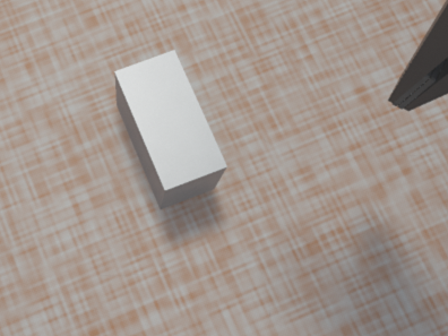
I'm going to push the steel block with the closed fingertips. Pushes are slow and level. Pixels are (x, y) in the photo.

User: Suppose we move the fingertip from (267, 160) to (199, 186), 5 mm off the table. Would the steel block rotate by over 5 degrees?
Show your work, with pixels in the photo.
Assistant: In the photo, it goes mostly left.
The center of mass is at (167, 133). Projected to the push's height, it's at (165, 142).
The push's line passes below the center of mass.
Pushing left, below the center of mass, turns it clockwise.
Answer: Yes.
